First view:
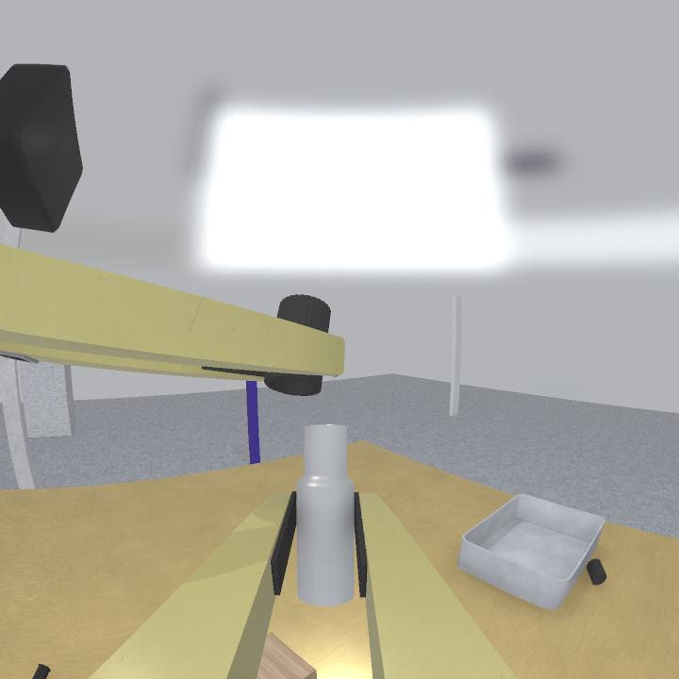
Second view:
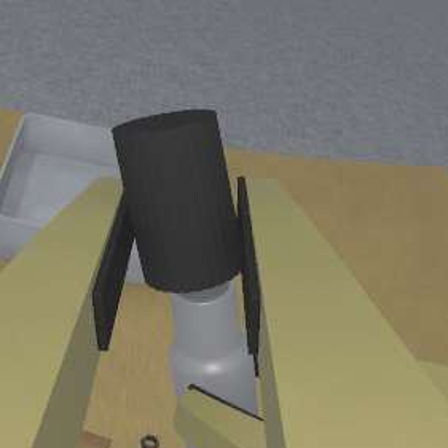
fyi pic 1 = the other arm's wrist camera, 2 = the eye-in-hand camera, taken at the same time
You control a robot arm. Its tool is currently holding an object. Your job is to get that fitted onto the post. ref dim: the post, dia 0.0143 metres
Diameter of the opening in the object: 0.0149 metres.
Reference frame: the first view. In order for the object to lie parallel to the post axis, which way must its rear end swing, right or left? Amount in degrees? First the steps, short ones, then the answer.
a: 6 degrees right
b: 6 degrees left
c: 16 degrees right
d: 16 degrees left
Leading end at [292, 386]
20 mm back along its center line: [301, 332]
If it were straight, that would be at [294, 328]
The difference has a component of 6.4 px right
At about 2.89 px/mm, that's 6.4 / 2.89 = 2.2 mm
Its rear end leans asin(2.2 / 20) = 6° that way, so its leading end points left
Answer: b
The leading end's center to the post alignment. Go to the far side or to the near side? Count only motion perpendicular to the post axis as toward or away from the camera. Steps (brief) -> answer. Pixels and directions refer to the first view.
The first view: leading end at [292, 386], post at [325, 425]
The second view: leading end at [194, 270], post at [201, 284]
Let g be the gap along the axis, d the offset away from the first view's camera, and s the offset to the right in the first view
s ≈ -11.1 mm
In the first view it looks 12.5 mm out along the axis: 1.0 g - 0.06 d = 12.5
In the second view it looks -1.0 mm across the axis (right is positive): -0.88 d + 0.48 s = -1.0
Solving: g = 12.2 mm, d = -4.9 mm
Answer: far side
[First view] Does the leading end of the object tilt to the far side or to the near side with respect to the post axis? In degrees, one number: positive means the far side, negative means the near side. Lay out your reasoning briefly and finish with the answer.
Leading end at [292, 386]
20 mm back along its center line: [301, 332]
If it were straight, that would be at [294, 328]
The difference has a component of 2.9 px to the far side
At about 0.96 px/mm, that's 2.9 / 0.96 = 3.0 mm
Its rear end leans asin(3.0 / 20) = 9° that way, so its leading end points to the near side
Answer: -9
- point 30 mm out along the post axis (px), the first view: [326, 340]
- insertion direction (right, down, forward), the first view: [0.00, 0.95, -0.31]
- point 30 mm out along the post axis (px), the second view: [187, 161]
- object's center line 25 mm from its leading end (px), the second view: [168, 146]
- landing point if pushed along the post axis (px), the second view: [201, 318]
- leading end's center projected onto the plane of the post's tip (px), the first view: [291, 424]
